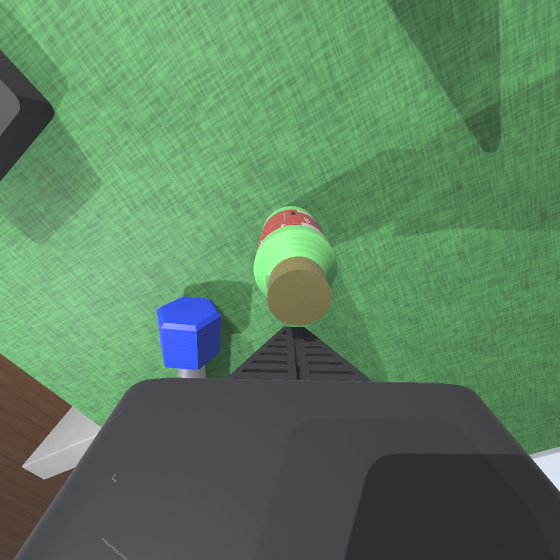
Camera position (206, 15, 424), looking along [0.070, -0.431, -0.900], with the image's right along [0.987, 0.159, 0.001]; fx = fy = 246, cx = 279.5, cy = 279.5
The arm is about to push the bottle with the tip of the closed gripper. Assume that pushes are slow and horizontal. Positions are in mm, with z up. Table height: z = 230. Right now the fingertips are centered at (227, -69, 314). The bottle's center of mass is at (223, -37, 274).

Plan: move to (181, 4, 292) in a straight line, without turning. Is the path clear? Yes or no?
No
